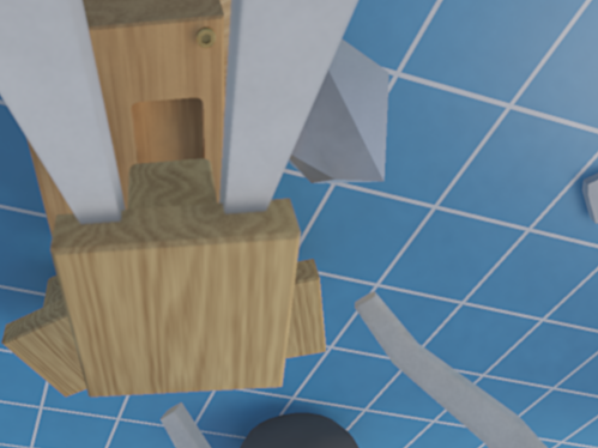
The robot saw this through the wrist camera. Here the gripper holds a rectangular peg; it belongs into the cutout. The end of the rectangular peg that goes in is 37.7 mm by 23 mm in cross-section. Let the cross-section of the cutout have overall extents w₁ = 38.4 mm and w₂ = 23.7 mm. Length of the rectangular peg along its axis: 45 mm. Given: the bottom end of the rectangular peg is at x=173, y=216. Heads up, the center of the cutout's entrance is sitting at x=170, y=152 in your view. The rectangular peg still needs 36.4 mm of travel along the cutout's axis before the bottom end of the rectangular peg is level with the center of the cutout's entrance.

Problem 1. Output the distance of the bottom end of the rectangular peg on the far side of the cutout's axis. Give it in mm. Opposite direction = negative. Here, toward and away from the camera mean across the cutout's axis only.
0.1

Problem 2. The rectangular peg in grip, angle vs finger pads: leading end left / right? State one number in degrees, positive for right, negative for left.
0
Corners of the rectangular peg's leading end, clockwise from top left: x=128, y=164, x=211, y=157, x=212, y=261, x=140, y=266
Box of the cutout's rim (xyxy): [129, 96, 205, 201]
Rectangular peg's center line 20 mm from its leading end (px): x=176, y=260
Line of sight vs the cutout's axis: 30°
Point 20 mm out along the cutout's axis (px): x=172, y=185
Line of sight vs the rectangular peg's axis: 36°
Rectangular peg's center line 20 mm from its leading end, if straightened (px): x=176, y=260
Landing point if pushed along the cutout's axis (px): x=169, y=152
